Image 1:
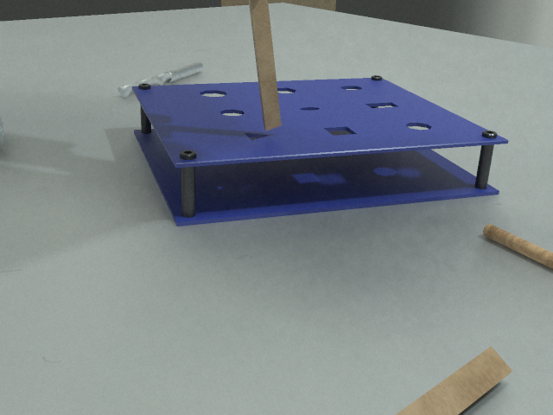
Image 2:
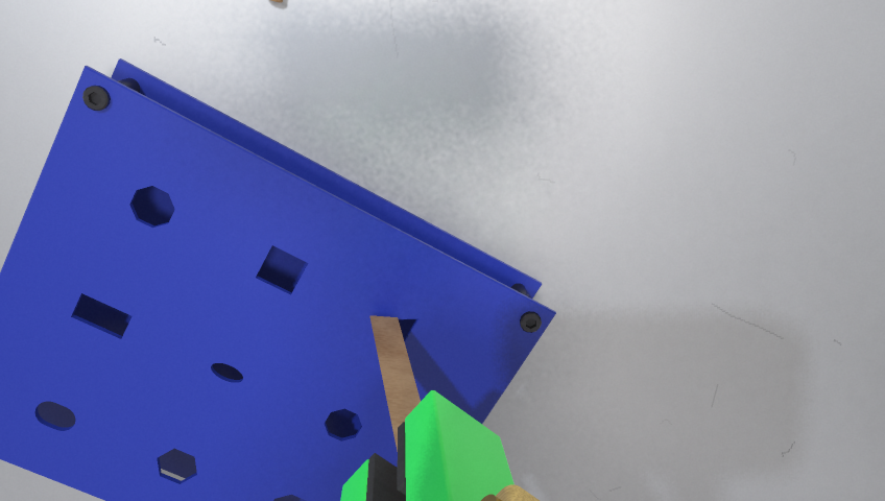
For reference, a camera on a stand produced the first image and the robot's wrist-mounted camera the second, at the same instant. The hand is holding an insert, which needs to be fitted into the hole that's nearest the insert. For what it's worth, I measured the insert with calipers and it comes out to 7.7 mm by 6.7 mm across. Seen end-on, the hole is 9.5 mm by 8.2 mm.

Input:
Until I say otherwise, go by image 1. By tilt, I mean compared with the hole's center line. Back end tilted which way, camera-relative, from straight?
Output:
Toward the camera.
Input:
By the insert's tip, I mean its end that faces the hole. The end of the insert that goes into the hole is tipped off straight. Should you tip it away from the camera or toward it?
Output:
toward
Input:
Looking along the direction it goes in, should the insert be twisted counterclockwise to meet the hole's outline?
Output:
Yes.
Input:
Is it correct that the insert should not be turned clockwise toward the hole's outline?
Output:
Yes
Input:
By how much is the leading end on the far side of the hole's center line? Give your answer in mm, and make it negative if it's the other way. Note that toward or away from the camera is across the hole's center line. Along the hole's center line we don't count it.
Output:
1.4
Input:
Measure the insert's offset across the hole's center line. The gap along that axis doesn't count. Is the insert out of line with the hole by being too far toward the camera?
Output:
No
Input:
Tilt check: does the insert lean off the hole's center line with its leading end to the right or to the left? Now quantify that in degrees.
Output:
Right, 8°
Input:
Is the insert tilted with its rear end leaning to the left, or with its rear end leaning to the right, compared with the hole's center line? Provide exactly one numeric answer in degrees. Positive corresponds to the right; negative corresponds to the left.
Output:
-8
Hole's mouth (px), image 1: x=255, y=136
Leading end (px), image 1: x=270, y=127
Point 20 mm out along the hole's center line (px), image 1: x=256, y=85
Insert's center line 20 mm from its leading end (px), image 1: x=264, y=77
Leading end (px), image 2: x=382, y=323
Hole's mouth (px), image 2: x=400, y=329
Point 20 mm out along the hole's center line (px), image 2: x=400, y=363
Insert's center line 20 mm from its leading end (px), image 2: x=391, y=362
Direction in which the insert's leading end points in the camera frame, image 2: [-0.19, -0.39, 0.90]
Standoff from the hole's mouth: 3.4 mm
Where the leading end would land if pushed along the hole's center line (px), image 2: x=382, y=318
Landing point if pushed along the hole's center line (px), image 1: x=269, y=135
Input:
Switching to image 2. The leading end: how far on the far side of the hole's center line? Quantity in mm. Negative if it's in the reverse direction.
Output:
-3.1
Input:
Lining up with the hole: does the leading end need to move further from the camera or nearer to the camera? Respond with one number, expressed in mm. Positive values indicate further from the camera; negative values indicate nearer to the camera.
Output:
3.1
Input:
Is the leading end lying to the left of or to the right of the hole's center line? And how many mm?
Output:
Left, 5.1 mm
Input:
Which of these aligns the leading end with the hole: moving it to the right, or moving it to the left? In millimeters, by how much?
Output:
Right, 5.1 mm
